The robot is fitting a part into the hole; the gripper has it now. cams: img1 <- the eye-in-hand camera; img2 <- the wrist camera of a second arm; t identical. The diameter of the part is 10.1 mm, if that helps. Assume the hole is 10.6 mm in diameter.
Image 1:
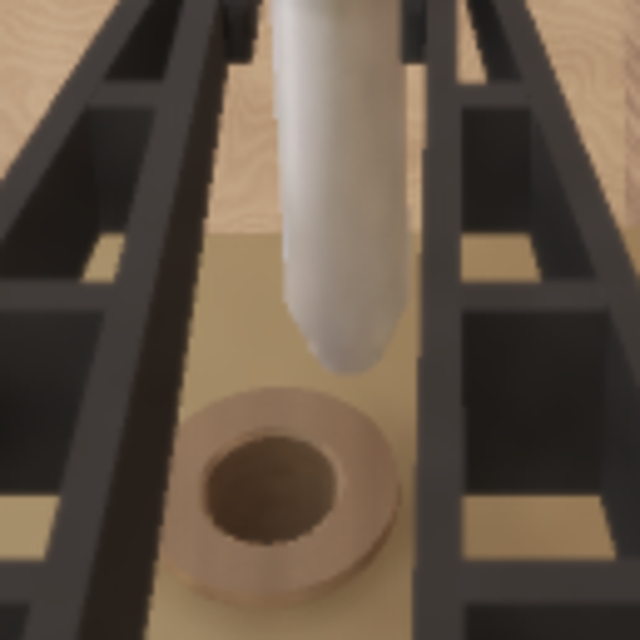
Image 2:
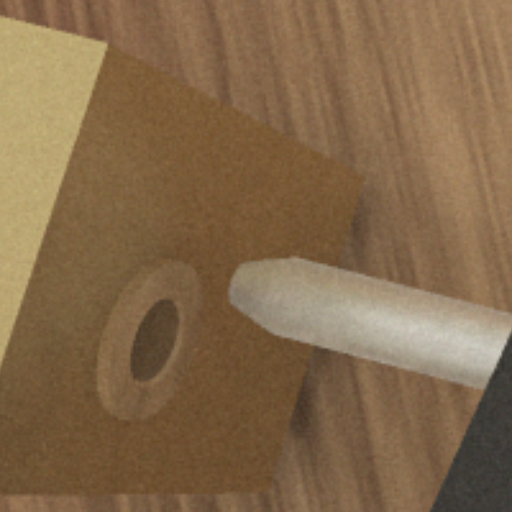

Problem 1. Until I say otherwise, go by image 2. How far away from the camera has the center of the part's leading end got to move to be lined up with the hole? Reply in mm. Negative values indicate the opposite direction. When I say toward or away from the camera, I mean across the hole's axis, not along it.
-6.0
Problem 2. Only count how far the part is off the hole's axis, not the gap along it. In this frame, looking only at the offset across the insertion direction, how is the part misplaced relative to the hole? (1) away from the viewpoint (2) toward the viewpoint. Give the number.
1
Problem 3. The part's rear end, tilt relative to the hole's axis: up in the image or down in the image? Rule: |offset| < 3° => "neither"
neither
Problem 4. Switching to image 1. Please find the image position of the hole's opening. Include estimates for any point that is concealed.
x=271, y=484
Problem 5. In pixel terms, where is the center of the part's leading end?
x=349, y=348
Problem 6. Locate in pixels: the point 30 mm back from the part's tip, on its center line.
x=339, y=56
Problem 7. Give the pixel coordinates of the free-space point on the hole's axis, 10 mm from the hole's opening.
x=266, y=391
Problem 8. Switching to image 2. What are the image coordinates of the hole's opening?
x=158, y=341
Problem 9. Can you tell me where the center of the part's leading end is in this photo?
x=241, y=284
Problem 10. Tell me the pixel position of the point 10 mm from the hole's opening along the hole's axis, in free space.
x=234, y=361
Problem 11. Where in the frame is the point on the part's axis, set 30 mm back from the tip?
x=464, y=342
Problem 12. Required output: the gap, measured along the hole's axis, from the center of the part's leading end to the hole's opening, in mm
4.9 mm
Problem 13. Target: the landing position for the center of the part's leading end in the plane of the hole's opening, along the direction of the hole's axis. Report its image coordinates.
x=204, y=274
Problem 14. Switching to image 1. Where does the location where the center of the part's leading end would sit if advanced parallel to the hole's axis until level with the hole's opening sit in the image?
x=351, y=392
